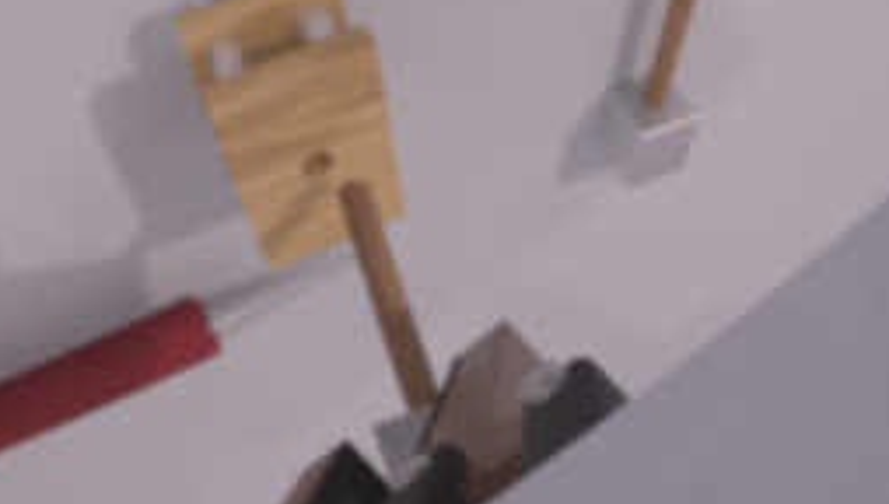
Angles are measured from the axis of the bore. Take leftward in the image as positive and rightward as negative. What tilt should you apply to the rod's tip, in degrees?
8.9°

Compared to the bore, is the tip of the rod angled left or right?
Right.

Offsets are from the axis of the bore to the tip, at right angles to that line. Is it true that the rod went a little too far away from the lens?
Yes

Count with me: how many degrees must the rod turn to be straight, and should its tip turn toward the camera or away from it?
3.5 degrees, away from the camera.

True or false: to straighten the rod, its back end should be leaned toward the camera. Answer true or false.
true

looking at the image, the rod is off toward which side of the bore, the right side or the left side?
the right side

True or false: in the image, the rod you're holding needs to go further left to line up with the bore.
True
